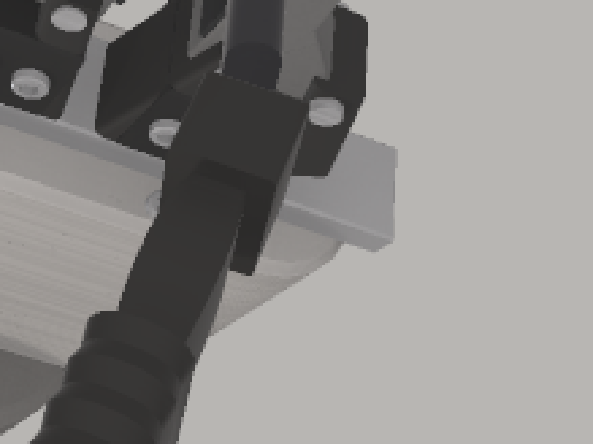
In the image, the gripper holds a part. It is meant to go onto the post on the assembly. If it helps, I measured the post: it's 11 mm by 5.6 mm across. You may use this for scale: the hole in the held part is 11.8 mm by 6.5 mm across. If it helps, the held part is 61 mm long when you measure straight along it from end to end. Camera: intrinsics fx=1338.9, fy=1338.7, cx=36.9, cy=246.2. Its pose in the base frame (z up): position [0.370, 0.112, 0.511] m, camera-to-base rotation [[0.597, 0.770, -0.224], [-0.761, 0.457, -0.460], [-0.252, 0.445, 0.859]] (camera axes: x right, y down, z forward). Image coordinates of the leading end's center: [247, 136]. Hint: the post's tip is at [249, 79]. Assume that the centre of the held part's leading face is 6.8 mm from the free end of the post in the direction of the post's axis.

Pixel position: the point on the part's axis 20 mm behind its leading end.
[175, 295]
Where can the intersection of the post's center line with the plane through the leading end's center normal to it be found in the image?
[244, 131]
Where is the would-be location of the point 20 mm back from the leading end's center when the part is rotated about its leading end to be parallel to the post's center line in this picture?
[233, 308]
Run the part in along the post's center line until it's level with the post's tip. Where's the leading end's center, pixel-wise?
[251, 85]
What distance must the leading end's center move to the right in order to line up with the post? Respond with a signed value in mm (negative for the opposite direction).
-0.2
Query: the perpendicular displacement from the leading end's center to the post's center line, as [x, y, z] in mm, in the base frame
[-0.4, 0.3, -0.7]
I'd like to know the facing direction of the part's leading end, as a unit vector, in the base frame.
[-0.46, -0.89, 0.00]
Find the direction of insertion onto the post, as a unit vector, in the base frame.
[-0.66, -0.74, 0.08]
